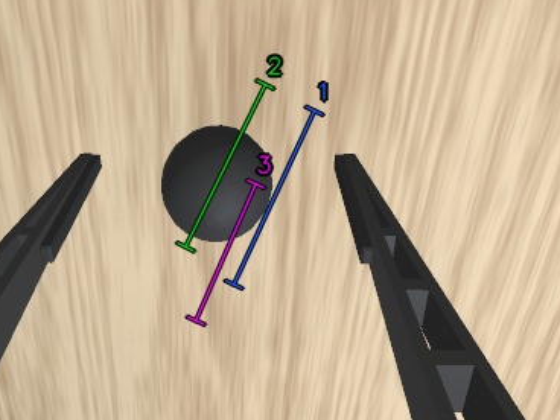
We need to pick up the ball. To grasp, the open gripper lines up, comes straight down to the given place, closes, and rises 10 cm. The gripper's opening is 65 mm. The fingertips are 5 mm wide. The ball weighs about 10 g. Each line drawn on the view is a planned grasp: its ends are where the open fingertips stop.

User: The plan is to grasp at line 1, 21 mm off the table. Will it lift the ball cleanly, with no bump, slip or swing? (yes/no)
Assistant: no
